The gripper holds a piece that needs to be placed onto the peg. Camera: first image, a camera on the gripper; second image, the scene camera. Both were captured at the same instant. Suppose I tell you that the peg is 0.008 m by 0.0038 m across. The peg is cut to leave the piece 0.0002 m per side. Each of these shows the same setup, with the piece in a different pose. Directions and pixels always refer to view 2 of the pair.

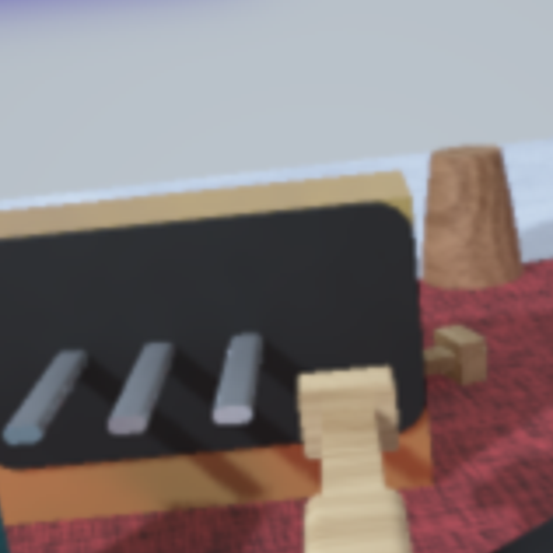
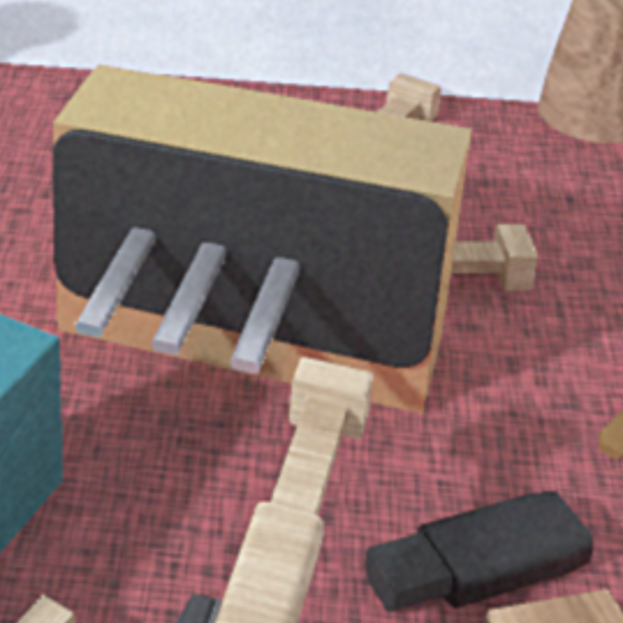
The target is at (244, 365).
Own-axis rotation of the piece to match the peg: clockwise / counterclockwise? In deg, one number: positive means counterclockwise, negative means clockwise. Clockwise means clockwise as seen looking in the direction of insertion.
-0.2
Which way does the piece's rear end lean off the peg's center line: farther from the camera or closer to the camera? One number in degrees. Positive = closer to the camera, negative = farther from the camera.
0.0
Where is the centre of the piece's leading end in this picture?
(334, 386)
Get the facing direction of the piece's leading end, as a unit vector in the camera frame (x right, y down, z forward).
[0.32, -0.46, 0.83]

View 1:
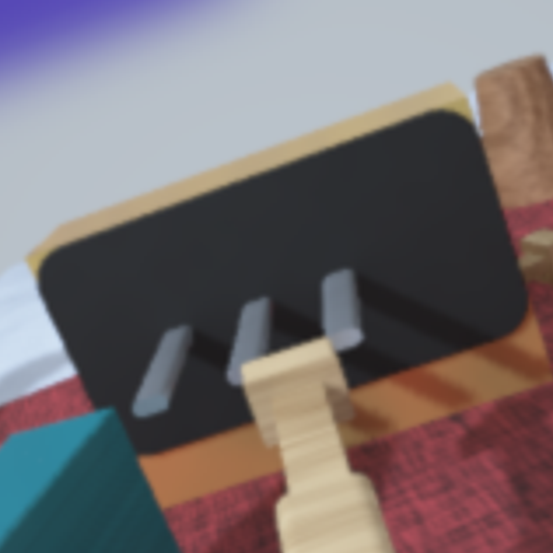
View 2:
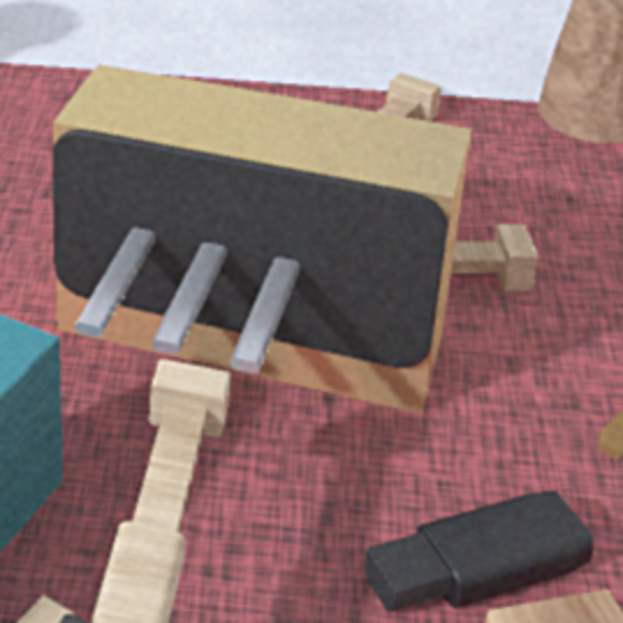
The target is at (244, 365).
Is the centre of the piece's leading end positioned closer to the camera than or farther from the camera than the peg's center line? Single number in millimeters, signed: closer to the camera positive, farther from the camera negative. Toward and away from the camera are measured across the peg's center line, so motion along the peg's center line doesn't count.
-5.0
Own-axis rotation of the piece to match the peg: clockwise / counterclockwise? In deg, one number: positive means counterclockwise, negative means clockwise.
3.0
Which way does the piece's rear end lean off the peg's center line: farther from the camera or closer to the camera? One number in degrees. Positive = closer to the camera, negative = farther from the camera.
-4.0
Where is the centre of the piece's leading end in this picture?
(193, 384)
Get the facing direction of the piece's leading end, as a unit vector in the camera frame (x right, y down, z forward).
[0.22, -0.56, 0.80]

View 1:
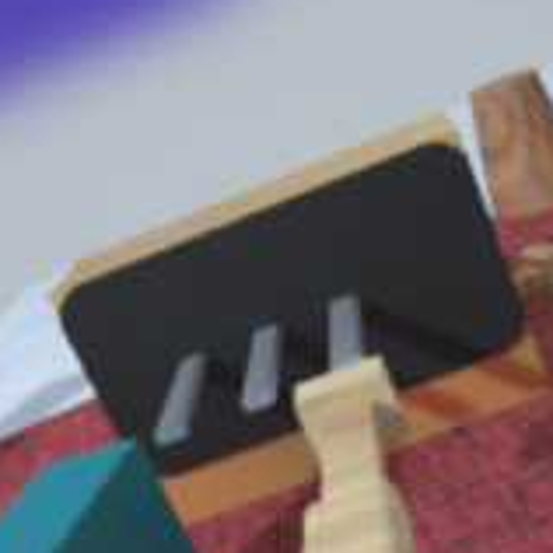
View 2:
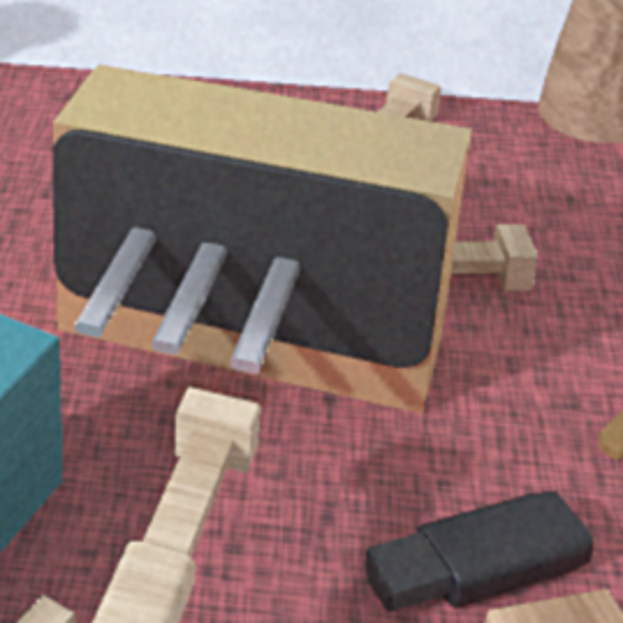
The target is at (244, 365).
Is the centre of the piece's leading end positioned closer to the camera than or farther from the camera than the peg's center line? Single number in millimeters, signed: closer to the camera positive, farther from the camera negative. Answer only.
0.1
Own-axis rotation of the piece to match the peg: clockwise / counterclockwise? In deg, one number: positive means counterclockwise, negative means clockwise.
0.0
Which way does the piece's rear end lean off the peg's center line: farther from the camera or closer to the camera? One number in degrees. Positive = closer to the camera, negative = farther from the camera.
0.0
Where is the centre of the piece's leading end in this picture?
(223, 417)
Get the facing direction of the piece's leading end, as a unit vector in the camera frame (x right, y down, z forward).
[0.32, -0.46, 0.83]

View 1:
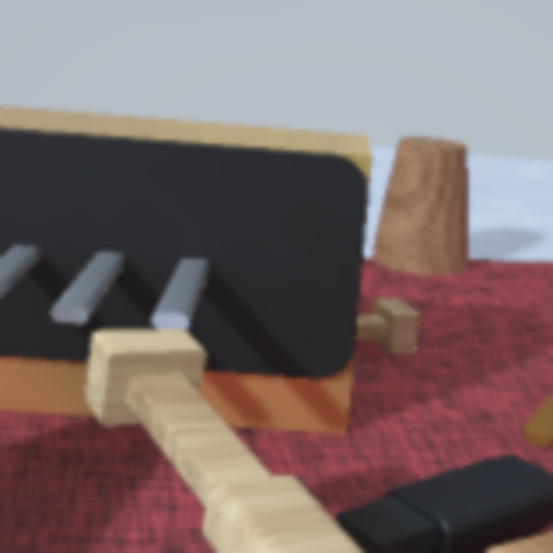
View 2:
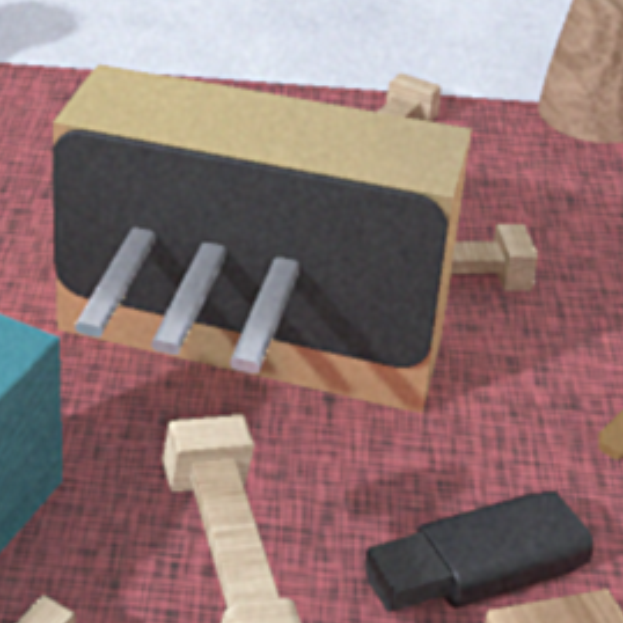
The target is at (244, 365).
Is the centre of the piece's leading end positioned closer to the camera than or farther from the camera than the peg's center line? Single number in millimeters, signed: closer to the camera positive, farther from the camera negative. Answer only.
0.5
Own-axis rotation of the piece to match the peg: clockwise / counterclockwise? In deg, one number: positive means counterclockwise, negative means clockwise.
6.2
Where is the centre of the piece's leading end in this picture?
(203, 437)
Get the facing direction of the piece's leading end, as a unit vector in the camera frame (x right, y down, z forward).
[-0.20, -0.58, 0.79]

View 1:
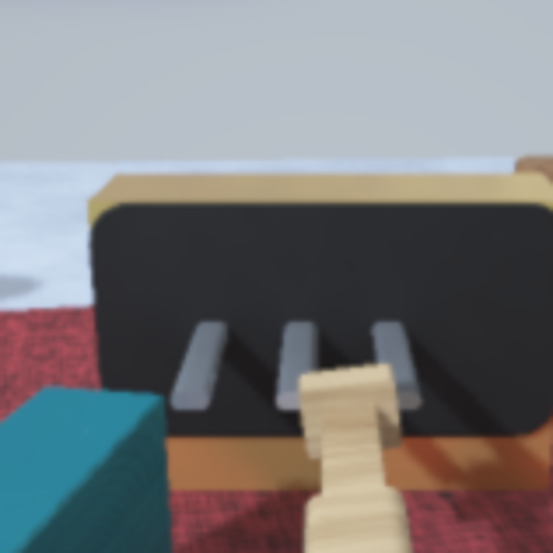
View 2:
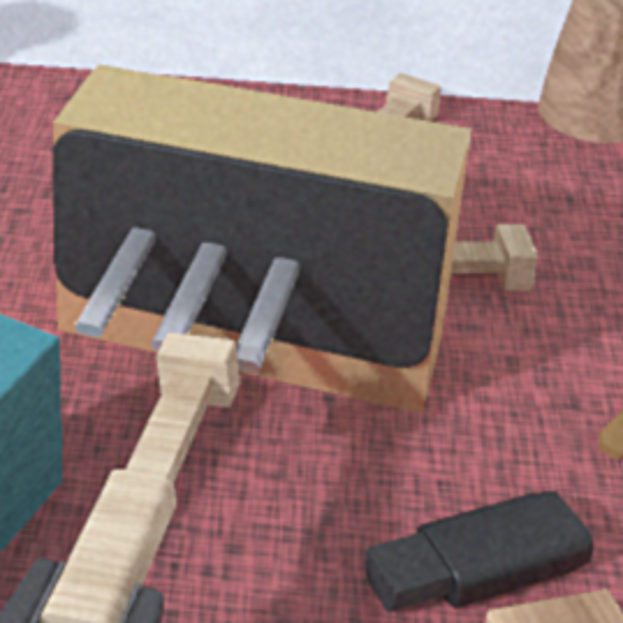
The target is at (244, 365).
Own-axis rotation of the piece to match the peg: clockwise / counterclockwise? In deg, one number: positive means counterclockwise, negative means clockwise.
-7.6
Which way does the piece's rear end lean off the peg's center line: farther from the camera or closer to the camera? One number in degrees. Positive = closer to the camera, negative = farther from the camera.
0.0
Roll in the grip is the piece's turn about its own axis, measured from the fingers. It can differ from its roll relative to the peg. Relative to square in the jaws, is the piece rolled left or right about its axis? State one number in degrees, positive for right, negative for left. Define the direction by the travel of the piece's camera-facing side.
-7.6
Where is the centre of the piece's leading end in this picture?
(203, 358)
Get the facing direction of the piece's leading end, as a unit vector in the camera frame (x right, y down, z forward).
[0.32, -0.46, 0.83]
